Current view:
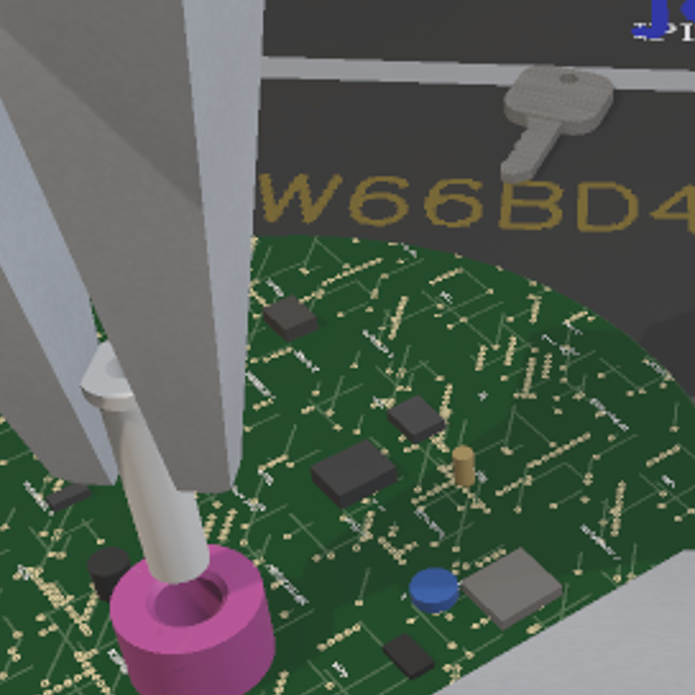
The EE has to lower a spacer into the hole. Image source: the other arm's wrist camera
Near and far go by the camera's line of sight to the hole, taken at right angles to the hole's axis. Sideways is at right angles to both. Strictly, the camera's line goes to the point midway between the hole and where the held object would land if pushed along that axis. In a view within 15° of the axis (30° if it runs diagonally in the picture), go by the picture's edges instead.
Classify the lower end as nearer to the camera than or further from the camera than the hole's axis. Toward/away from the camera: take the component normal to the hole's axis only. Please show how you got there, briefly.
Lower end at (179, 560), hole at (187, 597)
Gap along the axis ≈ 5.2 mm
Pushed straight in, it lands at (186, 588)
Its miss has a component of 8.6 px further from the camera
Scale that way ≈ 5.62 px/mm
Offset = 8.6 / 5.62 = 1.5 mm
So: Further
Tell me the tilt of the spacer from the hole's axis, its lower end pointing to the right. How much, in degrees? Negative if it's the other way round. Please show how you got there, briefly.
Lower end at (179, 560)
20 mm back along its center line: (147, 449)
If it were straight, that would be at (148, 444)
The difference has a component of 2.5 px to the left
At about 9.0 px/mm, that's 2.5 / 9.0 = 0.3 mm
Its top leans asin(0.3 / 20) = 1° that way, so its lower end points to the right
So: 1
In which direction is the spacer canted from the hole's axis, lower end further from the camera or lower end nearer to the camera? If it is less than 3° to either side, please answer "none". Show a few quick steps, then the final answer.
Lower end at (179, 560)
20 mm back along its center line: (147, 449)
If it were straight, that would be at (148, 444)
The difference has a component of 3.9 px nearer to the camera
At about 5.62 px/mm, that's 3.9 / 5.62 = 0.7 mm
Its top leans asin(0.7 / 20) = 2° that way, so its lower end points further from the camera
So: none
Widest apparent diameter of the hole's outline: 70 px
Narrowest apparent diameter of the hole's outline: 47 px
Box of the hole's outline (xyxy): [152, 572, 221, 622]
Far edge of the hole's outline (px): (181, 574)
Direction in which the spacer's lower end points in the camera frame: [-0.06, 0.69, 0.72]
